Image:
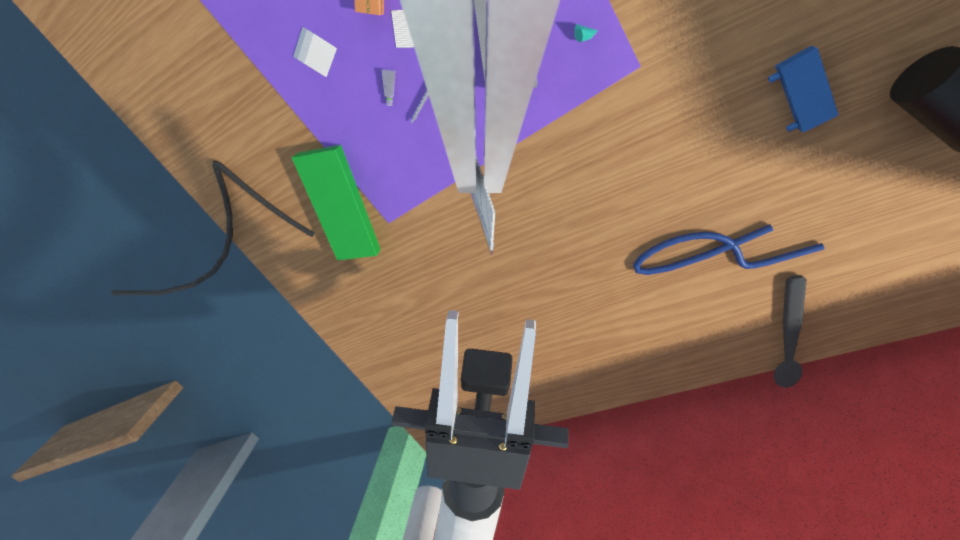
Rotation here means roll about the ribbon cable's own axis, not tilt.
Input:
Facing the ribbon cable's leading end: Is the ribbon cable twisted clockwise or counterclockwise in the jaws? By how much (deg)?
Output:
Clockwise, 16°
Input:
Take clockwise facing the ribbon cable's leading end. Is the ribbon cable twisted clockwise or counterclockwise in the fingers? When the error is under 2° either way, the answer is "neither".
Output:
Clockwise
